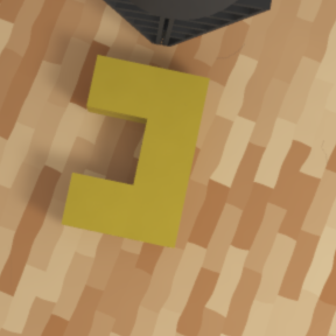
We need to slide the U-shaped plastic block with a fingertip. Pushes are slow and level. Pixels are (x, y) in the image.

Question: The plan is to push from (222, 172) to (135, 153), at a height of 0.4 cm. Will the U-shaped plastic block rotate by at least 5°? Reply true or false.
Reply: false
